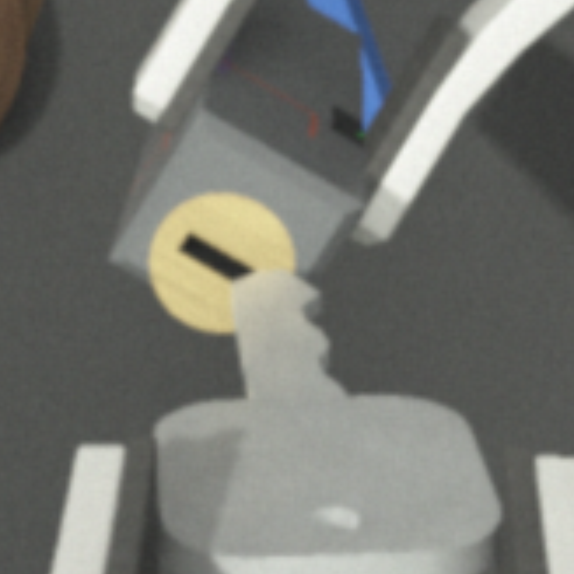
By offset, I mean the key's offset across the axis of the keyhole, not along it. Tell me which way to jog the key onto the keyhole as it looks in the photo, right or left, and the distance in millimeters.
Left, 5.2 millimeters

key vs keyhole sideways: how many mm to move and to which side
5.2 mm, left

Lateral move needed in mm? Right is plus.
-5.2 mm

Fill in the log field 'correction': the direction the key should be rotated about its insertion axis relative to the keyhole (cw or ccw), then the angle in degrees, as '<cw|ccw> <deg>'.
cw 30

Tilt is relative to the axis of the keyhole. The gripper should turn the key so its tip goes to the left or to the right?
So the tip goes to the right.

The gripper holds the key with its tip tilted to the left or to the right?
The tip is tilted to the left.

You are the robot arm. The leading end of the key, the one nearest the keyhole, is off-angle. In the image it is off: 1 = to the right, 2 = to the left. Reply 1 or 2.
2

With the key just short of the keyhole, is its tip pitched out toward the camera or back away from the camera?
Out toward the camera

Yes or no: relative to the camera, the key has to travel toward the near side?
No
